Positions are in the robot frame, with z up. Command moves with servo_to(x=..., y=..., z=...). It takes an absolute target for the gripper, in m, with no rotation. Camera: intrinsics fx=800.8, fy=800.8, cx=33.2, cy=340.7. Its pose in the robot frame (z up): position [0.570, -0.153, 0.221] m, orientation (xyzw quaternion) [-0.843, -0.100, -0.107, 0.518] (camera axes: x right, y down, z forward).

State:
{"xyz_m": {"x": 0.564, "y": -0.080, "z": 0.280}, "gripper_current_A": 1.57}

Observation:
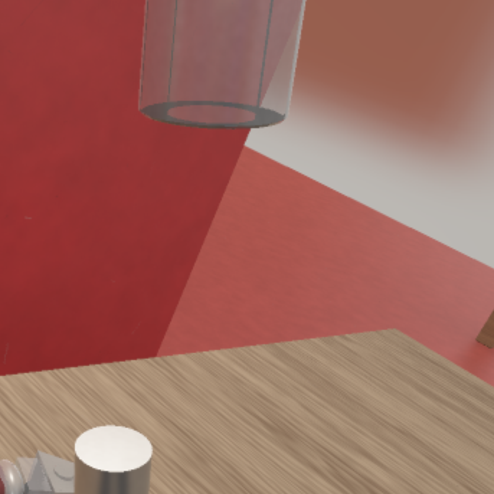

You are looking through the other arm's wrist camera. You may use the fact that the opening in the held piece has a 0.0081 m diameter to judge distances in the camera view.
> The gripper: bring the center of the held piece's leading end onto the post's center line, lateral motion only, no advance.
servo_to(x=0.557, y=-0.088, z=0.277)
